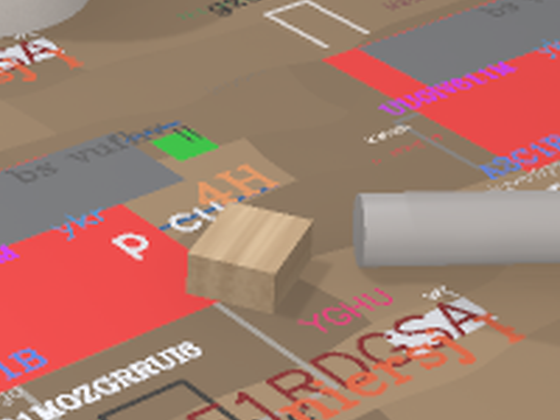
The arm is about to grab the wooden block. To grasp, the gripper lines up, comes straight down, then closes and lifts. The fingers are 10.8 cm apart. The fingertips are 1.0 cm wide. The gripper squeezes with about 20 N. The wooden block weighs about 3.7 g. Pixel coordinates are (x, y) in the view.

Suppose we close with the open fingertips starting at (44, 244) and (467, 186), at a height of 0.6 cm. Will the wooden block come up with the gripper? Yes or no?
No
